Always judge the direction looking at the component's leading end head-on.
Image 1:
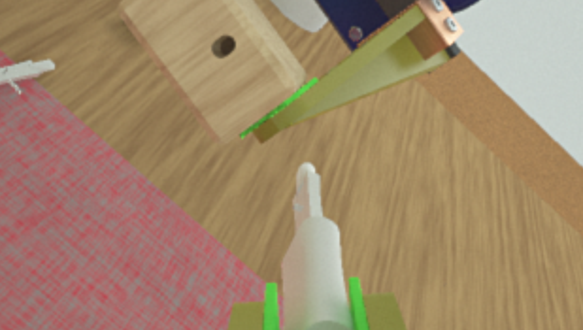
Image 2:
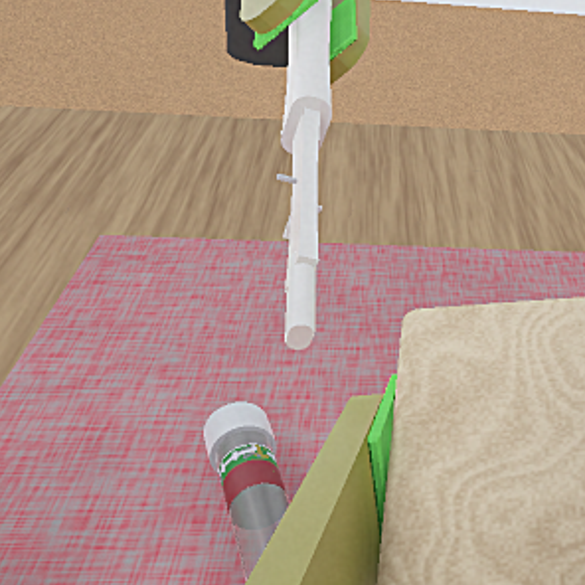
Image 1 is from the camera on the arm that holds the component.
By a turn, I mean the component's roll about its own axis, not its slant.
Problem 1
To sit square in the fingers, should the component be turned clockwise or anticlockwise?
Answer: clockwise
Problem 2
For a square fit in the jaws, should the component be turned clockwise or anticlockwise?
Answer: clockwise
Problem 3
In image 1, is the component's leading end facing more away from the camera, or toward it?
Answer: away
